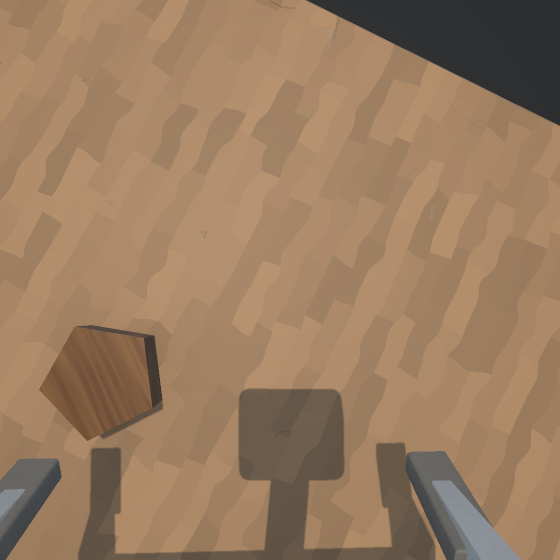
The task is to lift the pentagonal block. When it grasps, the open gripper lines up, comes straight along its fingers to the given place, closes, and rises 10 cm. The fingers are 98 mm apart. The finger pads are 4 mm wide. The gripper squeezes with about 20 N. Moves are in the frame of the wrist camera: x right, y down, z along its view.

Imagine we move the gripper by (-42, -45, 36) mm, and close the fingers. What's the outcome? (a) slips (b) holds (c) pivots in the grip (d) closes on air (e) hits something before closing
d

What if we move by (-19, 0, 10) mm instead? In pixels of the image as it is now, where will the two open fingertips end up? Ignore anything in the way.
(18, 452) and (336, 446)

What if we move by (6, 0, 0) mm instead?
(80, 467) and (424, 461)
